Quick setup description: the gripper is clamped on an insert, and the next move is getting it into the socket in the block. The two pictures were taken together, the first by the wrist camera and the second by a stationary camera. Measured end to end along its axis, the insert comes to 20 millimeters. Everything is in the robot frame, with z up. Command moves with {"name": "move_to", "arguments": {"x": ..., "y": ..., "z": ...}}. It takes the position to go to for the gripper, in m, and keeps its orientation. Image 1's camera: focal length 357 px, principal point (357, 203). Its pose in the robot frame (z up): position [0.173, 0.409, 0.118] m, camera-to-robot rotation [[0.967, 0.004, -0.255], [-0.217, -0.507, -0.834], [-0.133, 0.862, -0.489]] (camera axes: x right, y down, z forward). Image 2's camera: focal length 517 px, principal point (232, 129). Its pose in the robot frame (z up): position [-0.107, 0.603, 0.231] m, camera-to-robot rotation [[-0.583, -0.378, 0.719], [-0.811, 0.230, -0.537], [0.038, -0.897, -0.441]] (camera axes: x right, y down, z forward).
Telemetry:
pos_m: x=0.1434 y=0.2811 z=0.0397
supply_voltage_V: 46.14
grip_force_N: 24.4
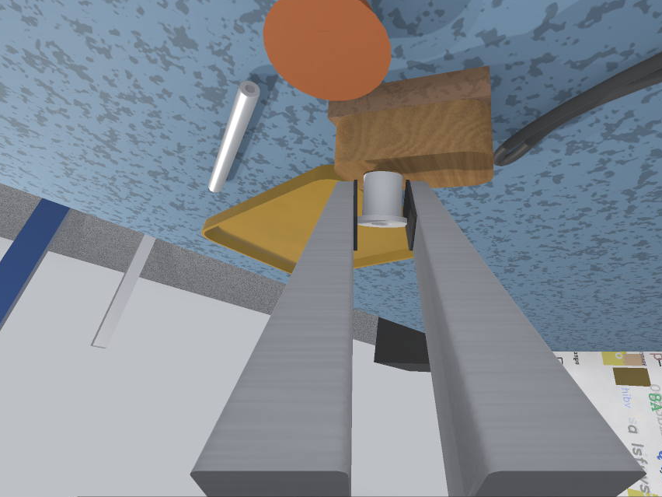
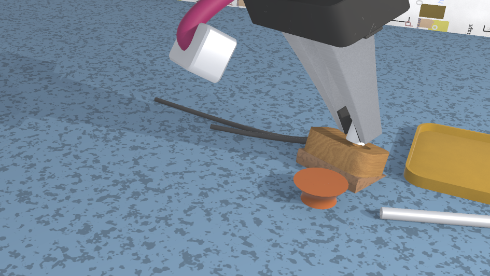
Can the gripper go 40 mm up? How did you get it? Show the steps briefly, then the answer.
Now at x=0.1434 y=0.2811 z=0.0397
Move by x=0.0000 y=0.0000 z=0.0400
x: 0.1434 + 0.0000 = 0.1434
y: 0.2811 + 0.0000 = 0.2811
z: 0.0397 + 0.0400 = 0.0797
=> {"name": "move_to", "arguments": {"x": 0.1434, "y": 0.2811, "z": 0.0797}}
